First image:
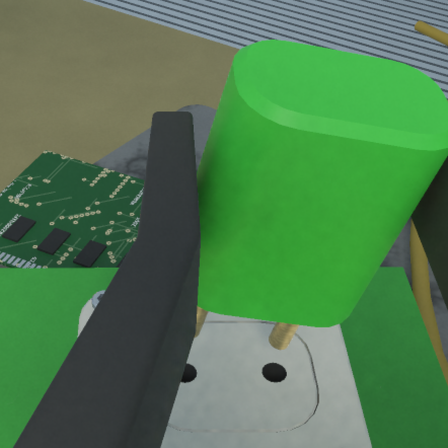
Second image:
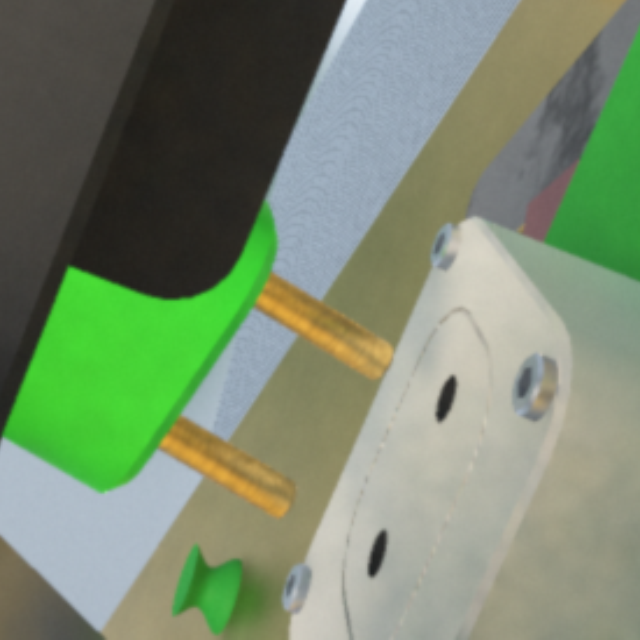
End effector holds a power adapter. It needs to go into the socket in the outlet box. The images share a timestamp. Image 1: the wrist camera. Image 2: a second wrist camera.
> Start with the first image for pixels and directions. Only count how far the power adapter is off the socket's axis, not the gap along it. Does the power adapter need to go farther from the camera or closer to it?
Closer to the camera, by 2 mm.
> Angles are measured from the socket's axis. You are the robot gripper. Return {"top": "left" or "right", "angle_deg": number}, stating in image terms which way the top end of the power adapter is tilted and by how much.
{"top": "right", "angle_deg": 12}
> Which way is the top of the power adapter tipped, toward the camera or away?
toward
